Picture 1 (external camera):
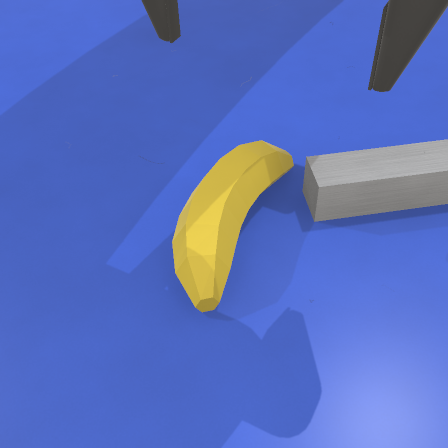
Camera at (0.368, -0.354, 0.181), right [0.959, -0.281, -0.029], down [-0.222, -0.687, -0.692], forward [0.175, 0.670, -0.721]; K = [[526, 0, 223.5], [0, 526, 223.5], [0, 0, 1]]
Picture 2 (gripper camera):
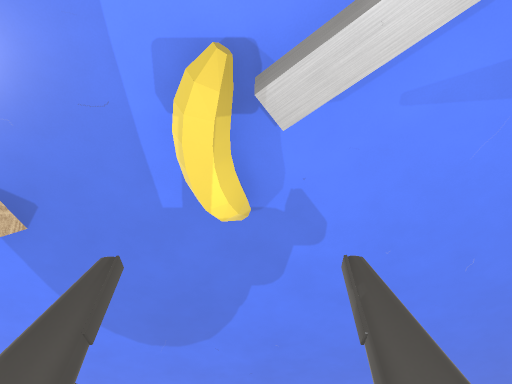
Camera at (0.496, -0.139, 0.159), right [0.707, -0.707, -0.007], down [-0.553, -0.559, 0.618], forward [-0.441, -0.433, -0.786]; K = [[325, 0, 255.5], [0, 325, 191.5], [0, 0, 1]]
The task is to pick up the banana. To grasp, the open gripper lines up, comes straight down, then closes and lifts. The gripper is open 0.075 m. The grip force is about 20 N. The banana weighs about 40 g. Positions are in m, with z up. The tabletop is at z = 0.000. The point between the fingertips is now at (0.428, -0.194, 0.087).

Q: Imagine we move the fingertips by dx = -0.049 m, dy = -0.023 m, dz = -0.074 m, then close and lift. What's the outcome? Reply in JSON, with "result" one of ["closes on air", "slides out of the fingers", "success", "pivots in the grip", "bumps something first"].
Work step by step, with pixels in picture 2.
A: Open fingertips: (153, 221) and (274, 220)
Their height above the table: 0.012 m
Way in: clear.
The fingers overlap it by 0.003 m from their tips.
They meet a corner or a slope.
That's too steep for friction to hold.
Answer: {"result": "slides out of the fingers"}

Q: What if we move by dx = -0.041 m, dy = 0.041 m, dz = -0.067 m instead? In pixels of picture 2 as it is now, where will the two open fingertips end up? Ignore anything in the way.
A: (52, 156) and (200, 154)

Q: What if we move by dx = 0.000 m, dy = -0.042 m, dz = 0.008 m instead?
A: (212, 330) and (412, 330)

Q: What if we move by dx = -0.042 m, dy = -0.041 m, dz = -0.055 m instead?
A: (177, 252) and (305, 251)

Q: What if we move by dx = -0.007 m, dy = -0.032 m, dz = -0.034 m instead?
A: (197, 244) and (355, 244)

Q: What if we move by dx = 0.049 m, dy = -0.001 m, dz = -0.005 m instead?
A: (222, 172) and (485, 170)

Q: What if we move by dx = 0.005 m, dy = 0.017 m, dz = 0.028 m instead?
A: (34, 308) and (341, 308)
